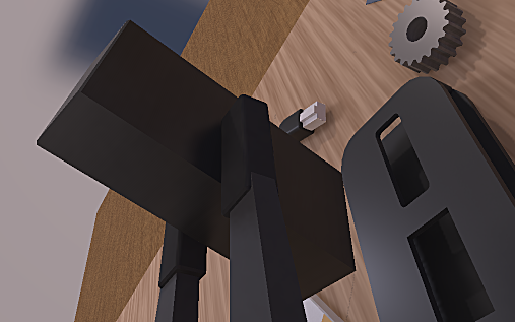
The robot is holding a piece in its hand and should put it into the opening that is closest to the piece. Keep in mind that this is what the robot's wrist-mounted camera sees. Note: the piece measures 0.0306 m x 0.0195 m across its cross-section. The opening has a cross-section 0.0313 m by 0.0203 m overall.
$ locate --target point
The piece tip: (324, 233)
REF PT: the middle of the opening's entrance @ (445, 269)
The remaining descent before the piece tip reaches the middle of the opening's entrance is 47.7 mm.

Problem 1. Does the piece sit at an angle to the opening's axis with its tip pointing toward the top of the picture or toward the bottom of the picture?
Down

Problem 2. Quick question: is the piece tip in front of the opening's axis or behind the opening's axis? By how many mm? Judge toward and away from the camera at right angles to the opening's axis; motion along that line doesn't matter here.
In front, 0.2 mm

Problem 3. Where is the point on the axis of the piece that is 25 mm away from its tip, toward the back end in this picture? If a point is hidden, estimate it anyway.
(257, 189)

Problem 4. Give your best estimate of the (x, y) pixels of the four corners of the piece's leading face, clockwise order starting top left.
(300, 204), (342, 175), (355, 270), (303, 300)

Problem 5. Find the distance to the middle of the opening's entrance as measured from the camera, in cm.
17.1 cm

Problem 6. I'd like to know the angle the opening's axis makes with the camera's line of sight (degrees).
41°

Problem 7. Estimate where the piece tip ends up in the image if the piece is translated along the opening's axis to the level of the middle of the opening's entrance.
(445, 269)
